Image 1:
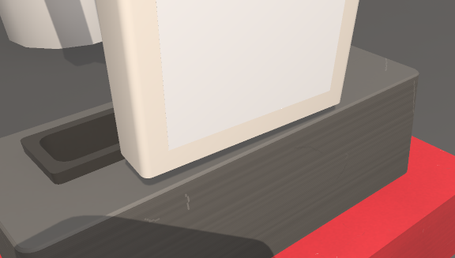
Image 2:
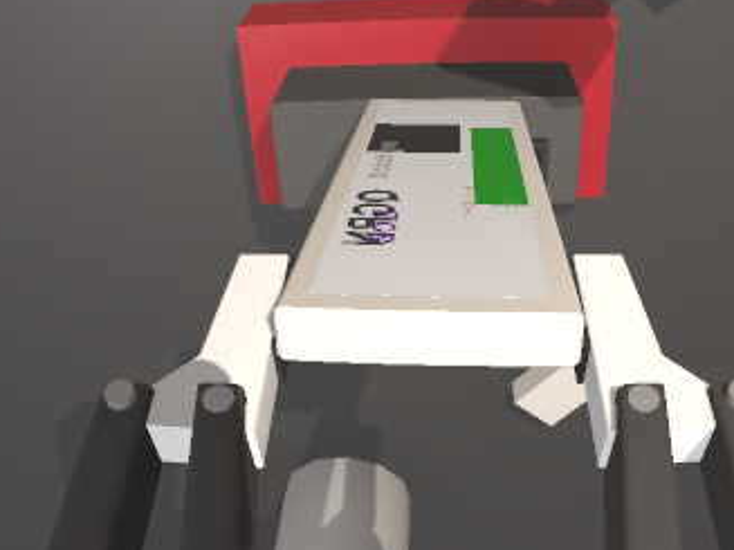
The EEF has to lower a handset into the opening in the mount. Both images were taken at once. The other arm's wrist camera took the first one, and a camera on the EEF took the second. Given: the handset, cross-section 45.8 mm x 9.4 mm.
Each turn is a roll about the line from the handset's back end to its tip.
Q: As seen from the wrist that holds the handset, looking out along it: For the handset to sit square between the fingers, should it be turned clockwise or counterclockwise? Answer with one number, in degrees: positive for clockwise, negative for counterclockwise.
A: -0.3
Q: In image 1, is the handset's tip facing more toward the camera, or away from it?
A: Away
